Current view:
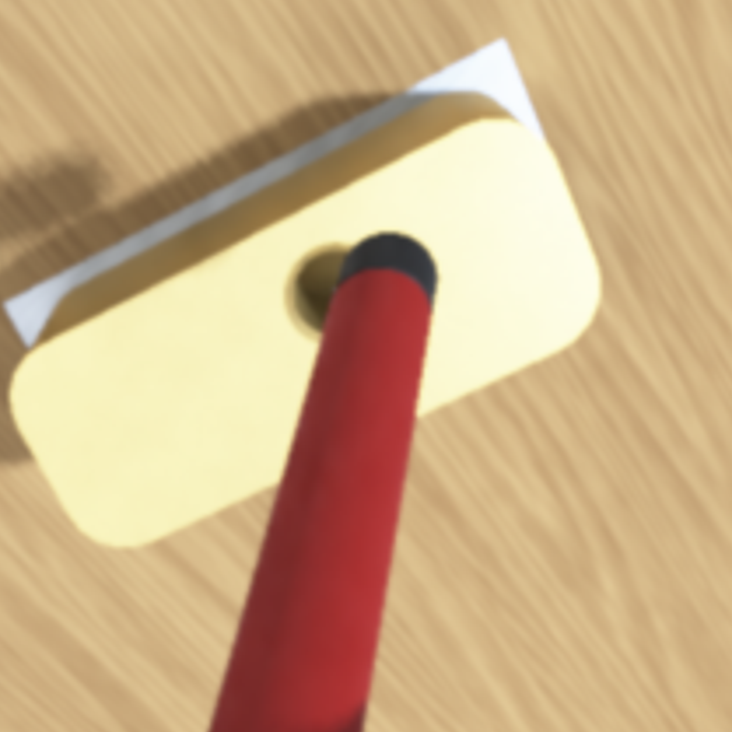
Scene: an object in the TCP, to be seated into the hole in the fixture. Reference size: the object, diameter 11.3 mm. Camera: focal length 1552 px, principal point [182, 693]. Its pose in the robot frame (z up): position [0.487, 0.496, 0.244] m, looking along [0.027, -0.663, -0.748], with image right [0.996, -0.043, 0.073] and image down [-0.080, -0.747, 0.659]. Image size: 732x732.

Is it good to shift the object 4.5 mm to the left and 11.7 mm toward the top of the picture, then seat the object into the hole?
No. That move goes the wrong way. Swing the object's tail end 8 degrees to the right and 12 degrees toward the top of the picture, pivoting on its leading end. Move the object 4.5 mm to the left and 11.7 mm toward the bottom of the picture. Then push it straight in.
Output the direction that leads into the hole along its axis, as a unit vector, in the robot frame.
[0.12, -0.25, -0.96]
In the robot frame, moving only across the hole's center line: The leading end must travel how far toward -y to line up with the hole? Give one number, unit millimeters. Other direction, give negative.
+11.1
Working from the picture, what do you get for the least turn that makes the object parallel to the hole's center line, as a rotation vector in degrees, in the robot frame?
[-12, 8, -4]
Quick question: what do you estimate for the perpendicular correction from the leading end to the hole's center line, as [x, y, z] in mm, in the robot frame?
[-5.2, -11.1, 2.3]
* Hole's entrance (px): [335, 295]
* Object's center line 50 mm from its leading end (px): [338, 503]
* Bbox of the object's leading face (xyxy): [349, 236, 430, 312]
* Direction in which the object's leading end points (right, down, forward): [0.20, -0.62, 0.76]
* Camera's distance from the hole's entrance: 23.0 cm
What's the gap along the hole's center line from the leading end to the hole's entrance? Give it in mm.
Can't tell exactly from nearly end-on: roughly 32 to 56 mm. A look from the side would help.
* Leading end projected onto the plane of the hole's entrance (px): [371, 211]
